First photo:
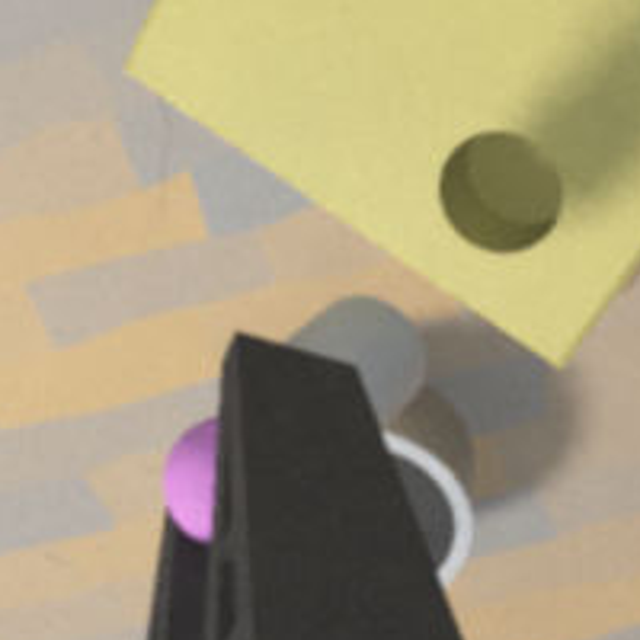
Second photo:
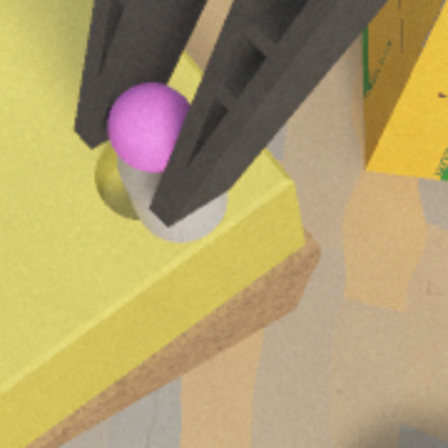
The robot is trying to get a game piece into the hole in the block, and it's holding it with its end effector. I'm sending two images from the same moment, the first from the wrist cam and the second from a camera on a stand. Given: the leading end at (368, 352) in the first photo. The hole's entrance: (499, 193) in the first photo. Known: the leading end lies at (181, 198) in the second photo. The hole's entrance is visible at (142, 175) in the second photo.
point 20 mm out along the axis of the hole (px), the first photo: (439, 255)
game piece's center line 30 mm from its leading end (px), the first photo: (231, 478)
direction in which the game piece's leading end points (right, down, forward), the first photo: [0.46, -0.39, 0.80]
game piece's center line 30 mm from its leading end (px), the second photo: (153, 128)
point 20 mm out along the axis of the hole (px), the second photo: (128, 127)
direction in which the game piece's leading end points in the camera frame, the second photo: [0.30, 0.37, 0.88]
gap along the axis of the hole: 20.8 mm
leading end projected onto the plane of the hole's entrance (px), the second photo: (194, 246)
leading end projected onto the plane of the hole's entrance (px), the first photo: (435, 281)
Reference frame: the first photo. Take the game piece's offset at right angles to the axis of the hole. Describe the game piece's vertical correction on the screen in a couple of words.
Move it up
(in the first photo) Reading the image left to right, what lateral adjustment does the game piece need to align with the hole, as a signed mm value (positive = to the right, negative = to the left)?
+6.2 mm
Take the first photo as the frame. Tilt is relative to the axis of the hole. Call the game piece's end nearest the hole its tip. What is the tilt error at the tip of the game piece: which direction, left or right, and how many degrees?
Right, 2°
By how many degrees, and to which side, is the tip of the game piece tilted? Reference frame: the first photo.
2° to the right
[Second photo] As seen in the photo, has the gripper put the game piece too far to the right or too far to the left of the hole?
It has put it too far to the right.
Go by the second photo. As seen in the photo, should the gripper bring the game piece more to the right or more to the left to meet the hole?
It should bring it more to the left.
